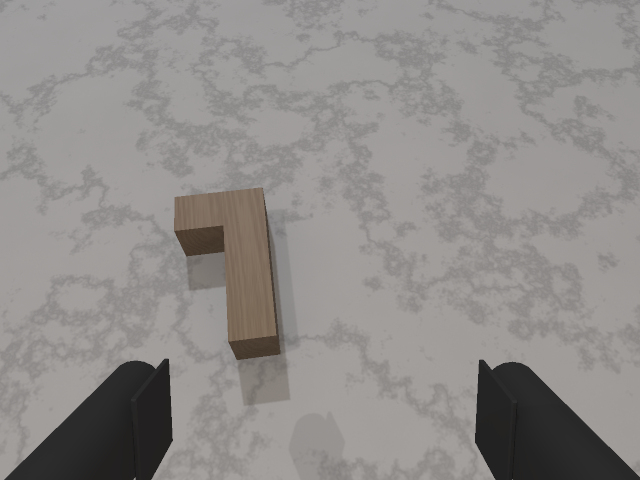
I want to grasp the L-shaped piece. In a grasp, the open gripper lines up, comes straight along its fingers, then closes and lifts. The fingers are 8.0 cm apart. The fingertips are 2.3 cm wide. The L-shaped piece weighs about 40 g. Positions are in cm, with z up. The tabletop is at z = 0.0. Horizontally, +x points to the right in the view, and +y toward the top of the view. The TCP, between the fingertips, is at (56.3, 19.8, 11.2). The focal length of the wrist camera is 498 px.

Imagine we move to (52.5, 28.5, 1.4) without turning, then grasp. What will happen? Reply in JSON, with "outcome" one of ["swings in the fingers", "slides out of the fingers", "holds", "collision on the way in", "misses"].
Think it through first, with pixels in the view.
Open fingertips: (172, 276) and (325, 276)
Their height above the table: 1.4 cm
Way in: clear.
The fingers overlap it by 2.7 cm from their tips.
Width at the pads: 2.4 cm
Once gripped, the pads press on it head-on.
Weight: about 40 g
Center of mass: (239, 259)
The pads can hold that.
Answer: {"outcome": "holds"}

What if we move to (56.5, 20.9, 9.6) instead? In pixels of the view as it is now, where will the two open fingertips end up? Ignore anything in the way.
(195, 377) and (461, 378)

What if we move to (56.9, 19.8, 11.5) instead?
(191, 397) and (501, 398)
